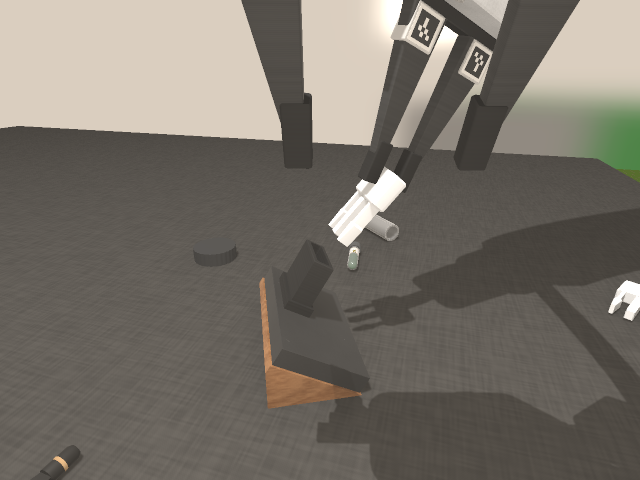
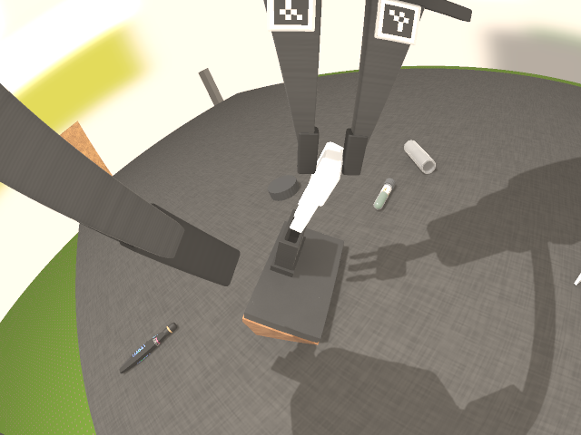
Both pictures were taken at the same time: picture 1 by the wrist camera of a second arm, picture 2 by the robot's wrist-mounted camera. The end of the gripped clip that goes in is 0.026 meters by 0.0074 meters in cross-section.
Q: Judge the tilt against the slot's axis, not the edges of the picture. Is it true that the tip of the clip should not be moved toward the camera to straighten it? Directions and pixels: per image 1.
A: Yes
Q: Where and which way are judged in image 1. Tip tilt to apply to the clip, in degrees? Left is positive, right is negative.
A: -9°
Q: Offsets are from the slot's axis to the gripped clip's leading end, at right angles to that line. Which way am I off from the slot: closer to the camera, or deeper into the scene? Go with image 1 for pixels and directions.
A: Closer to the camera.
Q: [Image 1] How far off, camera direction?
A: 4.6 mm too close to the camera.
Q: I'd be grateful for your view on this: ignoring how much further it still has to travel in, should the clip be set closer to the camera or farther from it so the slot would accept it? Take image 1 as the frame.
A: farther
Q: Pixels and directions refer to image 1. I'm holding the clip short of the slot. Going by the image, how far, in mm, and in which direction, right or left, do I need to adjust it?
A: 3.4 mm, left
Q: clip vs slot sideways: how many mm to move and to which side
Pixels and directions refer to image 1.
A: 3.4 mm, left
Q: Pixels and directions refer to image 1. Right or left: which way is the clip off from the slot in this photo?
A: It's off to the right.
